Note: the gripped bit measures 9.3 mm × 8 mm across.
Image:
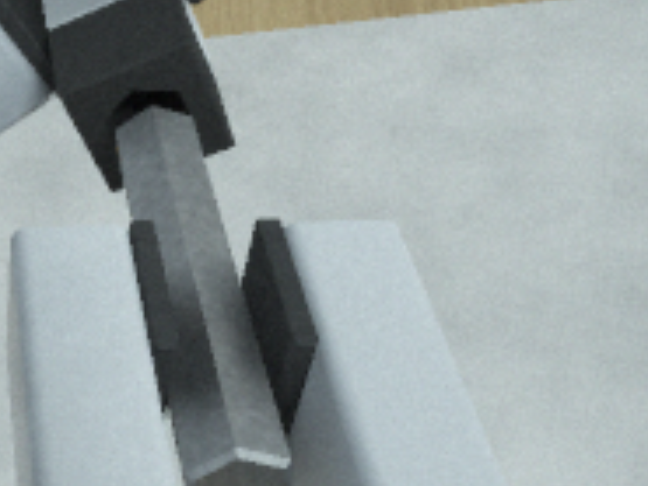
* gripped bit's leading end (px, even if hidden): (154, 138)
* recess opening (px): (148, 122)
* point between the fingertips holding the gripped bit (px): (191, 285)
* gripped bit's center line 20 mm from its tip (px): (184, 259)
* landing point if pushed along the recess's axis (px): (150, 122)
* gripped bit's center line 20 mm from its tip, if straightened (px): (185, 271)
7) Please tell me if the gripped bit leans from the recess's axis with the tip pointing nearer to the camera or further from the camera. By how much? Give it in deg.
4 degrees further
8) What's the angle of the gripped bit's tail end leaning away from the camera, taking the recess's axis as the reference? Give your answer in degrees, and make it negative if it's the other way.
-4
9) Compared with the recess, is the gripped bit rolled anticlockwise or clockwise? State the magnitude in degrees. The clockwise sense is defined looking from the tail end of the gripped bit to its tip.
15 degrees clockwise
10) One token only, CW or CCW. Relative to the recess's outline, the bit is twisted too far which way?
CW
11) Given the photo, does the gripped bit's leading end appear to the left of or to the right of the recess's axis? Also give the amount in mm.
0.2 mm right
